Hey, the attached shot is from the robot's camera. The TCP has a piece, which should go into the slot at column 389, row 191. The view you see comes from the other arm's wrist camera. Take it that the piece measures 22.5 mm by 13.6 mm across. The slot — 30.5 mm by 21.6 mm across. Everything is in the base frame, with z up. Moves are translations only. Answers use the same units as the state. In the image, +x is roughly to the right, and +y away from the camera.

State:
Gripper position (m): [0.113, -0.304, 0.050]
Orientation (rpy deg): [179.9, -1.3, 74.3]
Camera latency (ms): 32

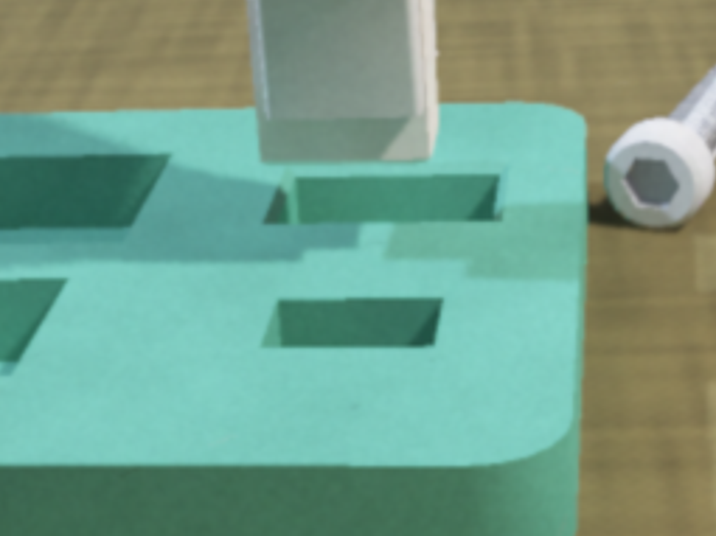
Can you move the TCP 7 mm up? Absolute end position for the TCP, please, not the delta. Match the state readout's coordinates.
[0.113, -0.304, 0.057]
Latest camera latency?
32 ms
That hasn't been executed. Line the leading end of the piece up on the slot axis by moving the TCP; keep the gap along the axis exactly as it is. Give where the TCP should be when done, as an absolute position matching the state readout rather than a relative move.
[0.121, -0.287, 0.050]
